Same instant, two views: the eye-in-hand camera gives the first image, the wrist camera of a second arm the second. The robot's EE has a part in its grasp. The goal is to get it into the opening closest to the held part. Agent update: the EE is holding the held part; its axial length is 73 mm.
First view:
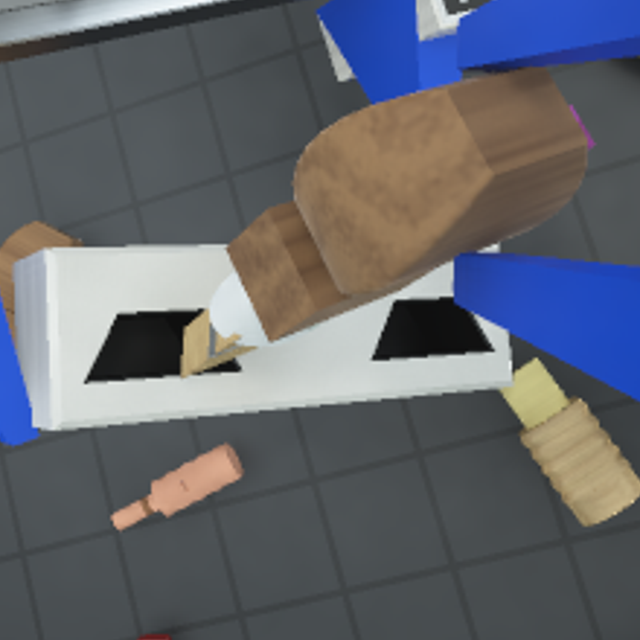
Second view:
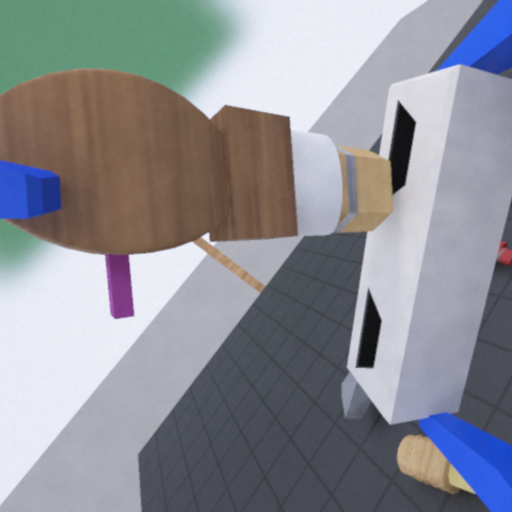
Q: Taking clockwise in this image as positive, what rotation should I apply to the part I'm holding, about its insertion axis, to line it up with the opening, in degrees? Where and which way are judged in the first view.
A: +16.1°

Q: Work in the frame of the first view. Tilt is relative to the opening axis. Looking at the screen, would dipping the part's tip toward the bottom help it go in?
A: No

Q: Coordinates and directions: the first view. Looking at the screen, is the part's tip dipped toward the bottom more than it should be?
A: Yes

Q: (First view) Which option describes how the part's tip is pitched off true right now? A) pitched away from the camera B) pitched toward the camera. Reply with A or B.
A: B

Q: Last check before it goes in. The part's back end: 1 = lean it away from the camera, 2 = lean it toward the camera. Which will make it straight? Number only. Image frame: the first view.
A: 2

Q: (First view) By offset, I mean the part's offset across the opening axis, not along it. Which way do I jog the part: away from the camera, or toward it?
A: toward

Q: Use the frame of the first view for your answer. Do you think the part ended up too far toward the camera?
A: No

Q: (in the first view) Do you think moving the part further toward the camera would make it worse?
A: No
